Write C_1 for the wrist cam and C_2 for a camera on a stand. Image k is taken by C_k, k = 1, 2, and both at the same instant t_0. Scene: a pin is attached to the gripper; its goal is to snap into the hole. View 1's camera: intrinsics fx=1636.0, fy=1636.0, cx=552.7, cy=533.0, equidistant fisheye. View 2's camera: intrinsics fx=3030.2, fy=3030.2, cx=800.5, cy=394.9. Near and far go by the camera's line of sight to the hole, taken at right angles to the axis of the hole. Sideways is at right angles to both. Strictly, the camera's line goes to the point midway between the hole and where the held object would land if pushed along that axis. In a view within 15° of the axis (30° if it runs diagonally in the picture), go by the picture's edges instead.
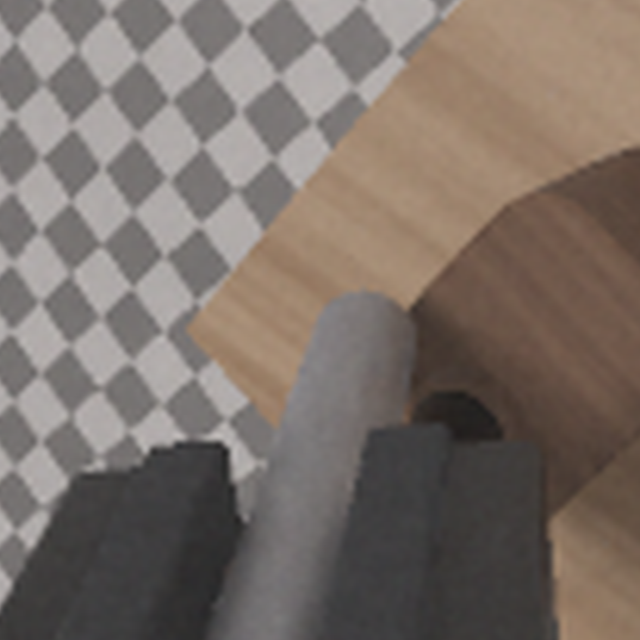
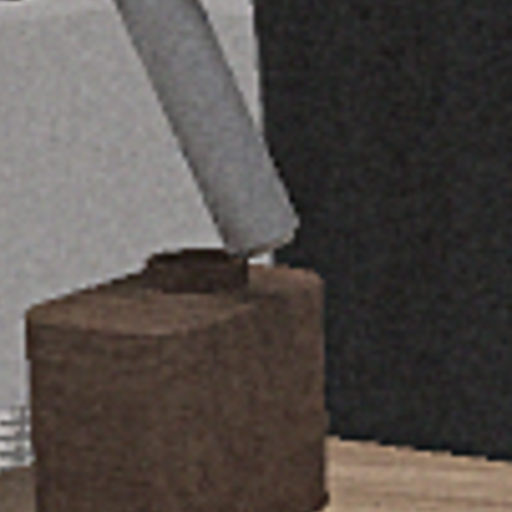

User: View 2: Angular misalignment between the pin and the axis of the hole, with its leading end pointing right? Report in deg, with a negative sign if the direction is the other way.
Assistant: +22
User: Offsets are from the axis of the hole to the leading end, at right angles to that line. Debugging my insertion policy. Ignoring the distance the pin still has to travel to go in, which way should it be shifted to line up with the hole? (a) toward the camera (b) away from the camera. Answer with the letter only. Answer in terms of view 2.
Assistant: b
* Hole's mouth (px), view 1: (455, 441)
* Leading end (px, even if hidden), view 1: (366, 333)
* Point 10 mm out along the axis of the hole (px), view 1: (409, 476)
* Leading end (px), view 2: (267, 248)
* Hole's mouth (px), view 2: (196, 259)
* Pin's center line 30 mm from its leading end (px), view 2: (167, 22)
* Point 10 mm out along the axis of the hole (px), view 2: (193, 180)
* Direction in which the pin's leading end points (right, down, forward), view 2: [0.36, 0.89, 0.27]
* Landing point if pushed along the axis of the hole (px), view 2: (268, 272)
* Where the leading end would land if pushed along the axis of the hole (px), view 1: (381, 325)
